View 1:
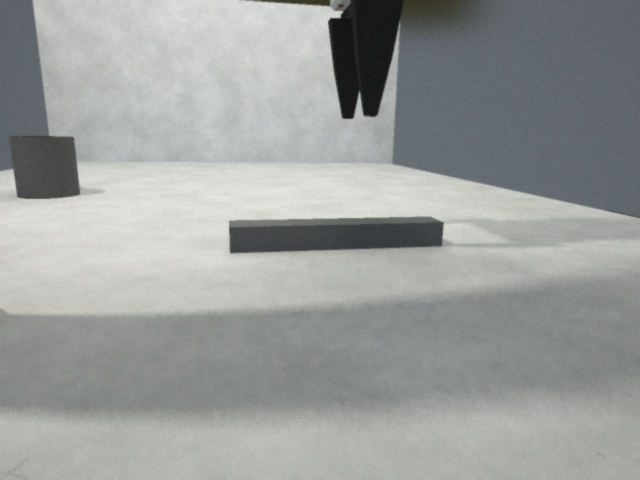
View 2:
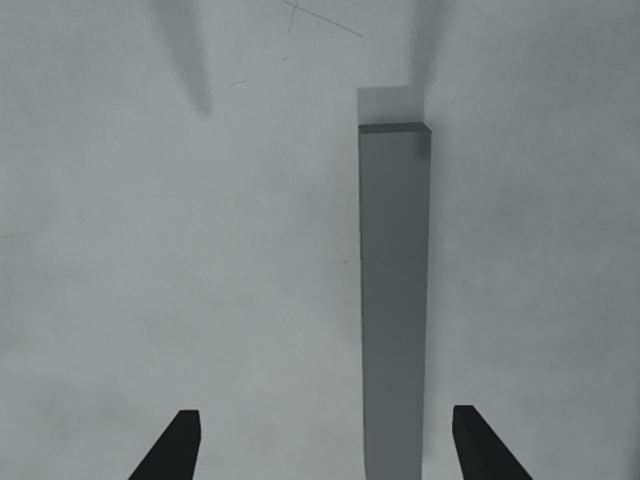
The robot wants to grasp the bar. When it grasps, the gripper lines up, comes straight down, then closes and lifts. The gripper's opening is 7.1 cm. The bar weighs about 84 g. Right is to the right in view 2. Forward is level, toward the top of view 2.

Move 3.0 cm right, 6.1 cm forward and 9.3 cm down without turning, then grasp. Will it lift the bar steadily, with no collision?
Yes

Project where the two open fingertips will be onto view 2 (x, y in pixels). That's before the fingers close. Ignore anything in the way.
[309, 140] and [489, 136]

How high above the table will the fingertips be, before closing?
1.0 cm

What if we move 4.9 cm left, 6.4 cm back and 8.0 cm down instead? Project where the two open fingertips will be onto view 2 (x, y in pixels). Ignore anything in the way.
[136, 422] and [293, 419]

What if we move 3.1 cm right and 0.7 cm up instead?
[309, 439] and [573, 435]

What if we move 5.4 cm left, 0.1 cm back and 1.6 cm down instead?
[36, 388] and [265, 384]
